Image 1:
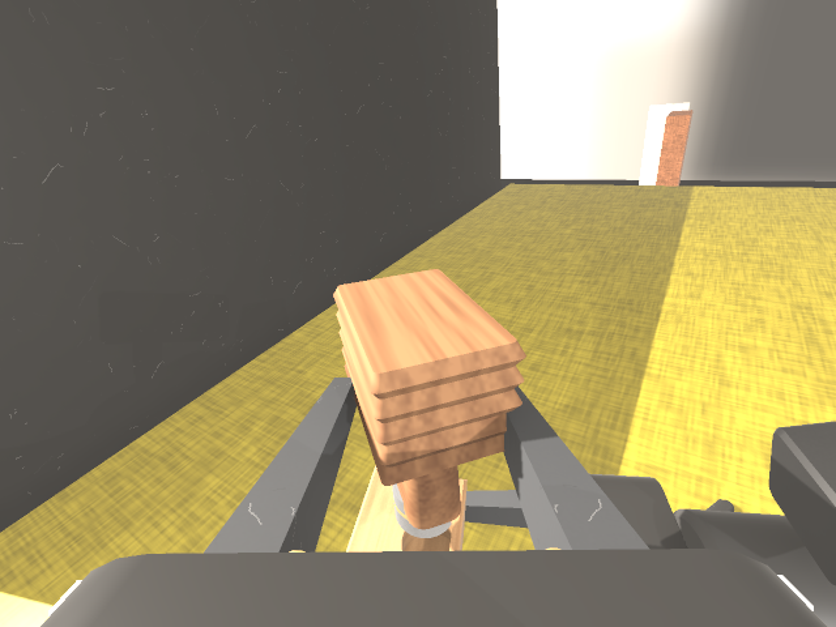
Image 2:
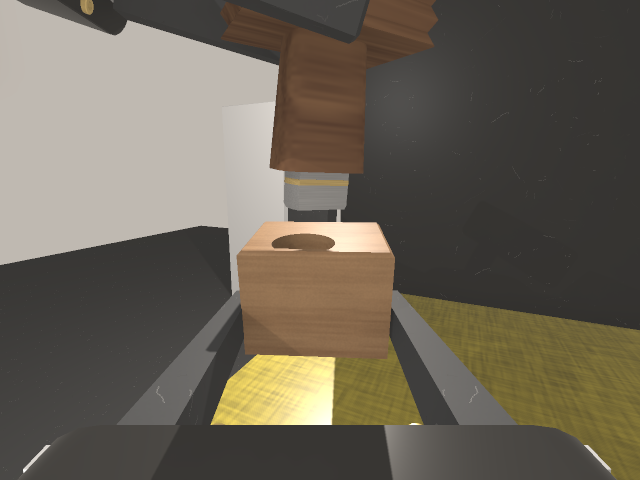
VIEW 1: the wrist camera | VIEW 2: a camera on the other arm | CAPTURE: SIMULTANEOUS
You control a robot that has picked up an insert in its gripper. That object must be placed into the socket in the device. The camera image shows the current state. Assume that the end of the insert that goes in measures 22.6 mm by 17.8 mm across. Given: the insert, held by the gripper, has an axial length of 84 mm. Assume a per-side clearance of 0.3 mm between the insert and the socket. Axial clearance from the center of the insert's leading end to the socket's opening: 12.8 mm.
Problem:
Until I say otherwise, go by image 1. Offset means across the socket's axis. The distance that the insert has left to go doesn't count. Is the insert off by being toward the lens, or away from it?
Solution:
Away from the lens, 4.6 mm.
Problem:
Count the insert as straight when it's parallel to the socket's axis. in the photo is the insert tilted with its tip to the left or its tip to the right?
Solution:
right
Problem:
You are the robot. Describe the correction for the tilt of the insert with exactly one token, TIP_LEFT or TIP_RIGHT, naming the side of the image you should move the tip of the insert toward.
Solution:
TIP_LEFT
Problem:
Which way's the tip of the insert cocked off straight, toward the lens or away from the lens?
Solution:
Toward
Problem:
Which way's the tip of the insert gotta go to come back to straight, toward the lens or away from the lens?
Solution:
Away
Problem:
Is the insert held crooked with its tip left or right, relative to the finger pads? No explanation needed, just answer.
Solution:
Right
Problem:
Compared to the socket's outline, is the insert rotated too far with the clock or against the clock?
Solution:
against
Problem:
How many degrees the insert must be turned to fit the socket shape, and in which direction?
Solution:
30.0° clockwise
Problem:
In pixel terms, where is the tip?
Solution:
(425, 511)
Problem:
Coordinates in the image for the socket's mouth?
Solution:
(432, 543)
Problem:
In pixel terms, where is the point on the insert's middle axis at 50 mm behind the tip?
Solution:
(419, 405)
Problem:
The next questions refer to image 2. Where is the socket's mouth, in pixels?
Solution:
(303, 242)
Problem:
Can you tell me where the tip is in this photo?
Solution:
(314, 206)
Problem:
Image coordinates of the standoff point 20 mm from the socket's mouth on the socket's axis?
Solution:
(302, 188)
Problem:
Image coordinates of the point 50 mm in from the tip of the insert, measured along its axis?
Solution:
(324, 52)
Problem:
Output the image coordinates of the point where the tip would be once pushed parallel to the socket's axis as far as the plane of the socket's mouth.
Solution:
(315, 240)
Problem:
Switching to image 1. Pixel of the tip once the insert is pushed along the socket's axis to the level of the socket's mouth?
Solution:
(425, 531)
